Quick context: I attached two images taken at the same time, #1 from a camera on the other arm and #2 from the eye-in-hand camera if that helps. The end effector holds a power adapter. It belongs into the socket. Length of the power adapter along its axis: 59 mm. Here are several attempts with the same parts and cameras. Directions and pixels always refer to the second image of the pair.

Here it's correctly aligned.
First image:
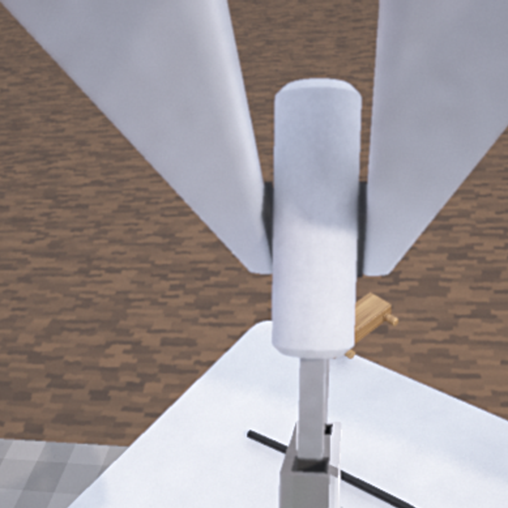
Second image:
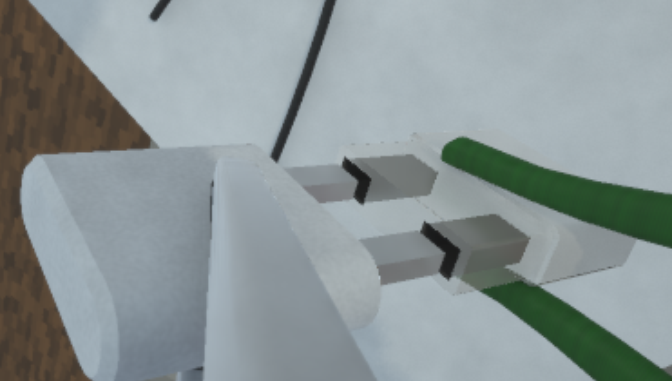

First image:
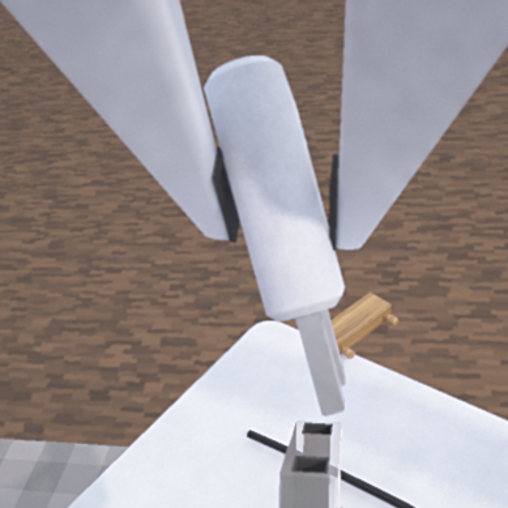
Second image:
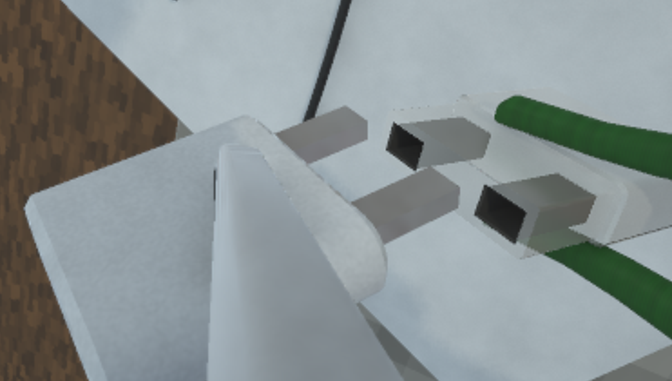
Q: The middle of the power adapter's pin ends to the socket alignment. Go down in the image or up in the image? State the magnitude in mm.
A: down, 5.6 mm

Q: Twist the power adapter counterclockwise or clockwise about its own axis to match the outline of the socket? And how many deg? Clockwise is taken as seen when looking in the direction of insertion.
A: 0°

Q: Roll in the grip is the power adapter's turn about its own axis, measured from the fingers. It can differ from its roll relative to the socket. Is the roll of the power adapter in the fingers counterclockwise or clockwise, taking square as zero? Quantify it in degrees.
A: 0°

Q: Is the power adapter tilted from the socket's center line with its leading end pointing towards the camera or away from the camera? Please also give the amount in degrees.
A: towards, 10°

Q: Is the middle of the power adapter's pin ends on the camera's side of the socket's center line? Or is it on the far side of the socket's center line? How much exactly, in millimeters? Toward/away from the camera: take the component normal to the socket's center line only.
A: far side, 1.5 mm

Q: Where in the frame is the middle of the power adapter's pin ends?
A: [399, 150]

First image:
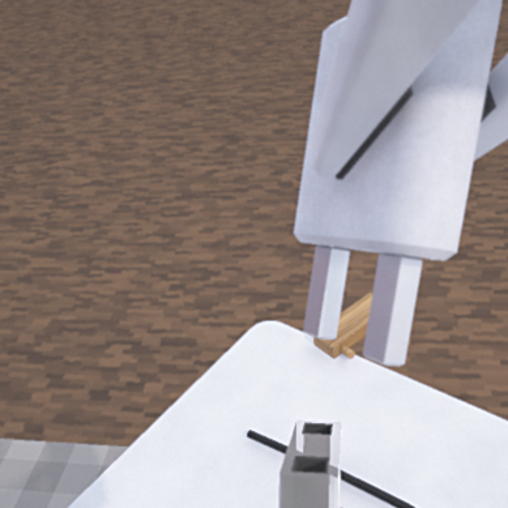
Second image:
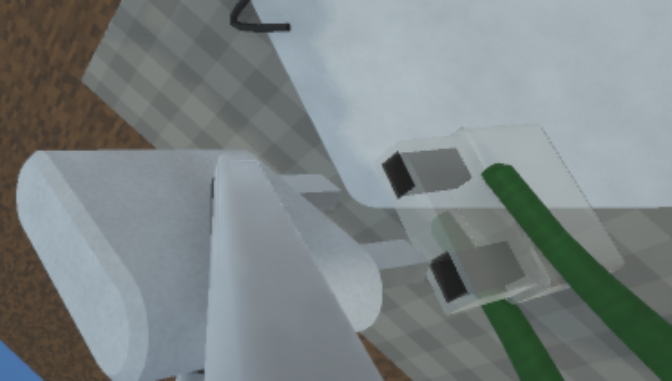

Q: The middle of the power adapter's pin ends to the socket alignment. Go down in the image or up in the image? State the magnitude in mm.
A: down, 1.8 mm

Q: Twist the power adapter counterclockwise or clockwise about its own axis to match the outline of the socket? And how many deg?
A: clockwise, 32°

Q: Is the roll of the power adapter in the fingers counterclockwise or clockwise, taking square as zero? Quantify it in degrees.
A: 0°

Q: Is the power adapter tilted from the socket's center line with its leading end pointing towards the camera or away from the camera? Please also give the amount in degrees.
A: away, 7°

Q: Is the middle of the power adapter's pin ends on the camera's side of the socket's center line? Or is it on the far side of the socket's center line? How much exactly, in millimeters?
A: camera's side, 5.4 mm

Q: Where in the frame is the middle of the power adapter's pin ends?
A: [369, 223]

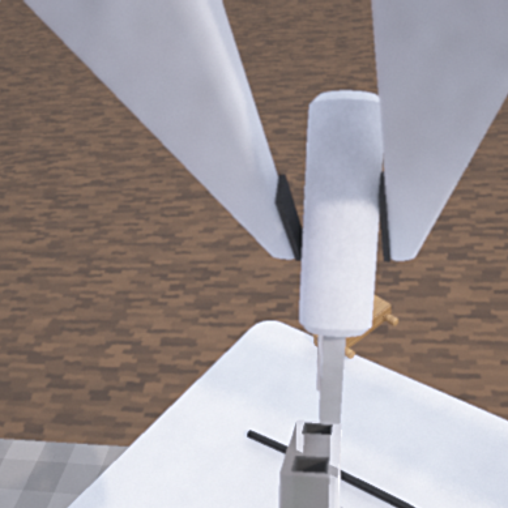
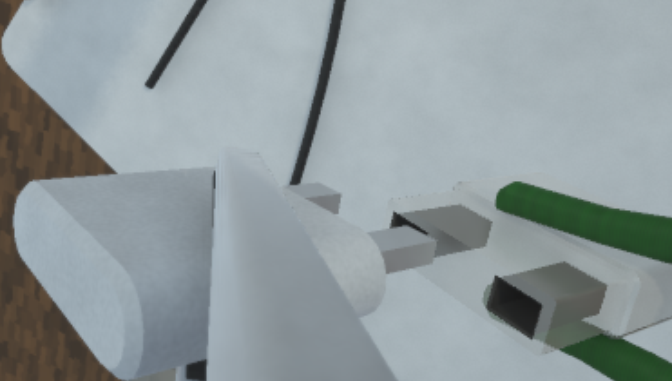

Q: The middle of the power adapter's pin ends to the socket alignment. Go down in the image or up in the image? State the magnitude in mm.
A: down, 10.5 mm

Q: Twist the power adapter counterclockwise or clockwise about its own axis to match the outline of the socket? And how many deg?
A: clockwise, 5°

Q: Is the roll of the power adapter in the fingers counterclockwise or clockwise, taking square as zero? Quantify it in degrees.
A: counterclockwise, 11°

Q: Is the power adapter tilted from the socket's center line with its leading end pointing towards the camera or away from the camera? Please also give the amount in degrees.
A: away, 3°

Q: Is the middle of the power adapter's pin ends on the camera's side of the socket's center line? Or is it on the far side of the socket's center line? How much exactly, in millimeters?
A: far side, 11.9 mm

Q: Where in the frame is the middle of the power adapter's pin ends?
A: [372, 218]

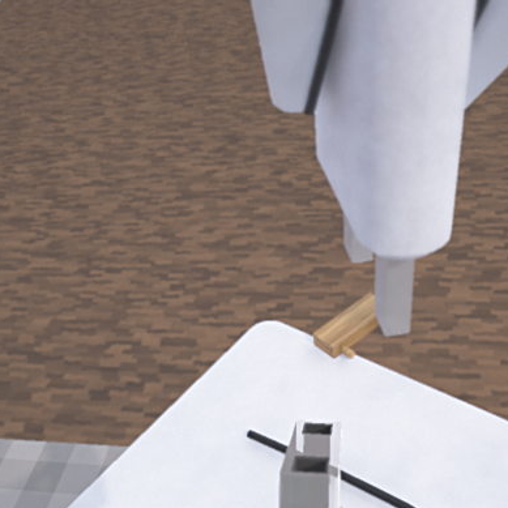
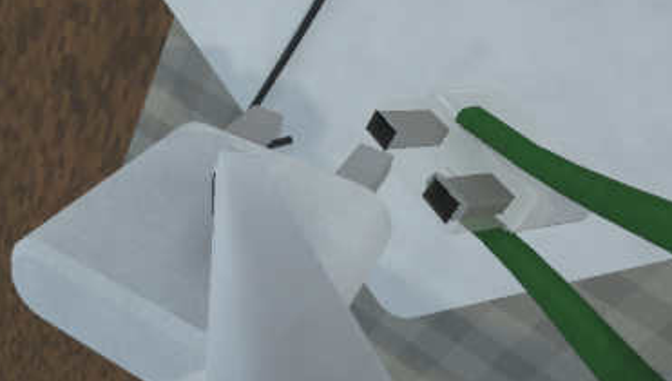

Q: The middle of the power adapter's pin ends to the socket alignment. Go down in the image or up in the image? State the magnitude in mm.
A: down, 6.6 mm

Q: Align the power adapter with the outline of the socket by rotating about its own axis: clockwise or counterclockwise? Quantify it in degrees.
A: clockwise, 14°

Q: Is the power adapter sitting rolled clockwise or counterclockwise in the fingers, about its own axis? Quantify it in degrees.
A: counterclockwise, 3°

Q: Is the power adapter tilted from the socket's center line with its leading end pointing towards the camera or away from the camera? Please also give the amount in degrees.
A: away, 23°

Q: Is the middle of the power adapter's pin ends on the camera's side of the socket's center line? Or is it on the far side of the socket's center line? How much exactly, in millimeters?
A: camera's side, 7.4 mm

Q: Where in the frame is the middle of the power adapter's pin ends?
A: [320, 136]

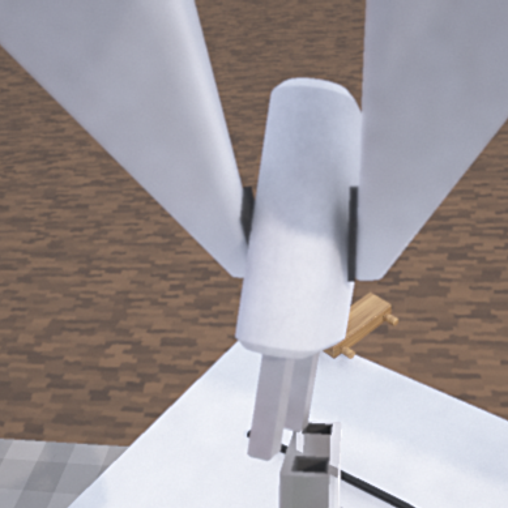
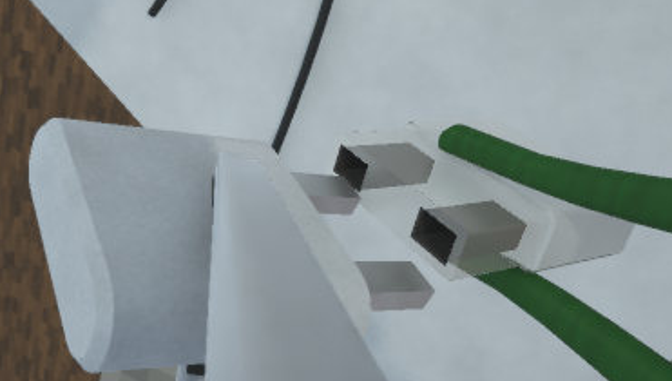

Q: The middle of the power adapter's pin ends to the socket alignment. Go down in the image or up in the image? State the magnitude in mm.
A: up, 6.2 mm

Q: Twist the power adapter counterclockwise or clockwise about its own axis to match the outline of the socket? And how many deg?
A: counterclockwise, 9°

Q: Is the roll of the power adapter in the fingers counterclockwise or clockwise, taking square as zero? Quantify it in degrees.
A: clockwise, 9°

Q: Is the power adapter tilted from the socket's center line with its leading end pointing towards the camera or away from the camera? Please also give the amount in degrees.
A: away, 3°

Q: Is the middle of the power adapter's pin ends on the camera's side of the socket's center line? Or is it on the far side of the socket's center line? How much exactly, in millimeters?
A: far side, 2.0 mm

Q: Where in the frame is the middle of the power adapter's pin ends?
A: [382, 237]
